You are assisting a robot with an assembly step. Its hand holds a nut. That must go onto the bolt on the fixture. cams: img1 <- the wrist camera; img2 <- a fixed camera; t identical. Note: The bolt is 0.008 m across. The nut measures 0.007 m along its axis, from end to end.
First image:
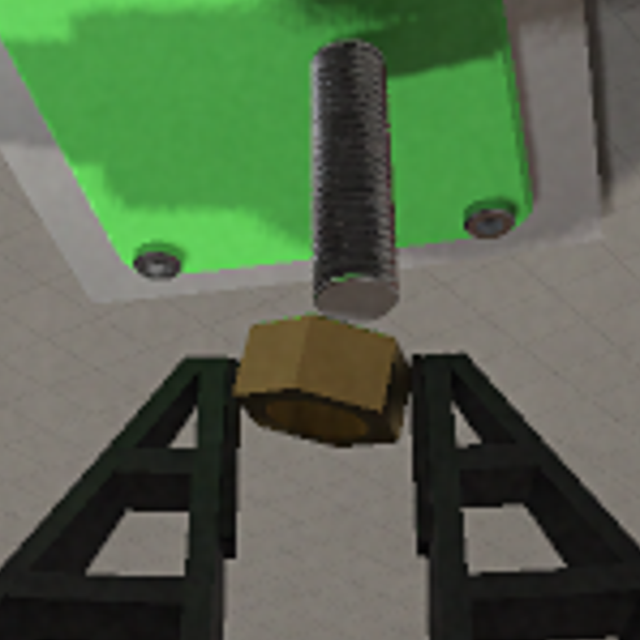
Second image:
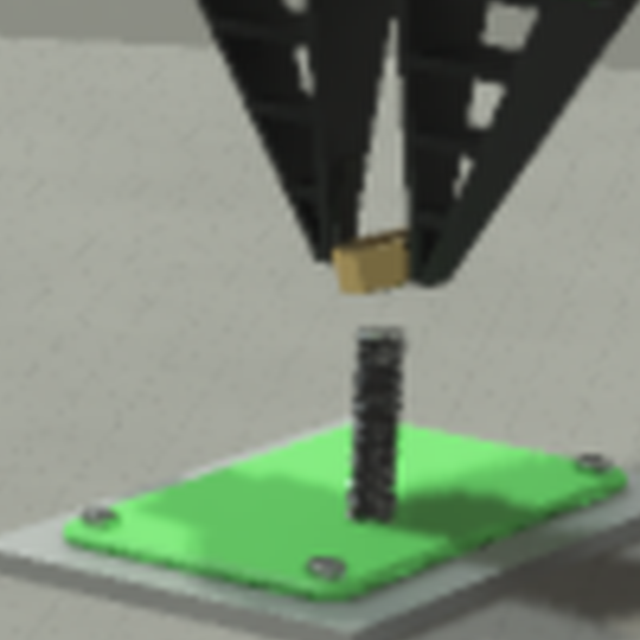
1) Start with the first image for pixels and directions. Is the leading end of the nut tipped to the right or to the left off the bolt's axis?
Right
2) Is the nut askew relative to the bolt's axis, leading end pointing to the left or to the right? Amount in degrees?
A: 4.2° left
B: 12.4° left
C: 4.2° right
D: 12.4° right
D
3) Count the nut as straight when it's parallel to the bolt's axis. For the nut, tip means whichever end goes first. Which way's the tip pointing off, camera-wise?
Toward the camera.
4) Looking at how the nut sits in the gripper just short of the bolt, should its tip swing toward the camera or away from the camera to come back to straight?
Its tip should swing 9.0° away from the camera.
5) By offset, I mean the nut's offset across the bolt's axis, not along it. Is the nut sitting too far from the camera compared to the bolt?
No
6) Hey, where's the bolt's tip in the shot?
(355, 302)
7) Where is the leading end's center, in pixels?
(333, 347)
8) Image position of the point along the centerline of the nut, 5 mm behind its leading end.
(321, 400)
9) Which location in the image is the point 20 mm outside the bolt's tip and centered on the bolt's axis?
(360, 502)
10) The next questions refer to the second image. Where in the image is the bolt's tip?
(381, 330)
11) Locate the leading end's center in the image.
(388, 282)
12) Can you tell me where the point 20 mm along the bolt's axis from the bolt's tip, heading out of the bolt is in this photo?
(388, 201)
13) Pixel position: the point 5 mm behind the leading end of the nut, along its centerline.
(381, 250)
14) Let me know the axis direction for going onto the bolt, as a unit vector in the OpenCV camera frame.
[-0.01, 0.94, 0.35]
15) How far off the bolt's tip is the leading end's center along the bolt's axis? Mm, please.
6.6 mm
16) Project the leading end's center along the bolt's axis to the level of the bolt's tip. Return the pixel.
(385, 325)
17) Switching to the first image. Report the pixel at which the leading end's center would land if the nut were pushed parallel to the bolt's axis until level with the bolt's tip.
(332, 283)
